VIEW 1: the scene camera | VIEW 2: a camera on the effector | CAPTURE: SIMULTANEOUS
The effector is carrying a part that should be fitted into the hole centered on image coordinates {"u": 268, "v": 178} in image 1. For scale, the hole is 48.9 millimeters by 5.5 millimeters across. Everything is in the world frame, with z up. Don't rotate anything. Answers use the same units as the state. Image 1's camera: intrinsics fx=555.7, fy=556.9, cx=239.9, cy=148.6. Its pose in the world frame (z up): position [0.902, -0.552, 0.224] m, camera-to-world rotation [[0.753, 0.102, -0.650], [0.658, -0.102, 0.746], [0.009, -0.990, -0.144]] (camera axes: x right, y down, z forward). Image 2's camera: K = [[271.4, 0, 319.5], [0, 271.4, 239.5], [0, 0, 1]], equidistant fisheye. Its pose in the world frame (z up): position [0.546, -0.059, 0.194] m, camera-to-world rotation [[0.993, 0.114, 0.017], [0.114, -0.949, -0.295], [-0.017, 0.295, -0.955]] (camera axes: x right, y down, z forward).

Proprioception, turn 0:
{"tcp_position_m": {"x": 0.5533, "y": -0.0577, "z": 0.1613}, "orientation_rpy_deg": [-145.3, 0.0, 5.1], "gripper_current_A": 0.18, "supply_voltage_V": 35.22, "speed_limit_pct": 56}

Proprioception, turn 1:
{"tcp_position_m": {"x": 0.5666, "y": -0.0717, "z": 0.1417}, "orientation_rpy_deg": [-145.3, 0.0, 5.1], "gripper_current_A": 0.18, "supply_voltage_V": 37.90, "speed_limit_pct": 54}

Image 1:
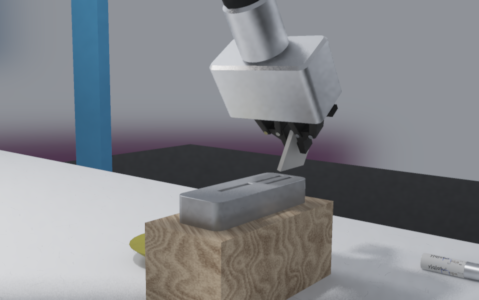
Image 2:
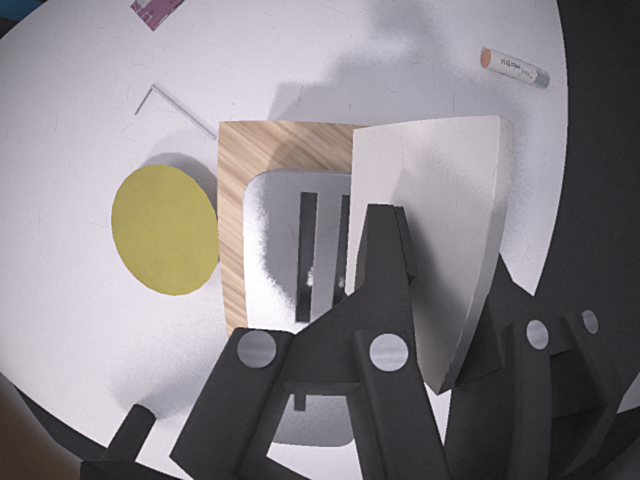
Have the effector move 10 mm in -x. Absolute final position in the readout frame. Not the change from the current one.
{"x": 0.5566, "y": -0.0717, "z": 0.1417}
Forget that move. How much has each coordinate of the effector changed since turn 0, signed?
{"x": 0.0133, "y": -0.0140, "z": -0.0196}
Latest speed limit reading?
54%
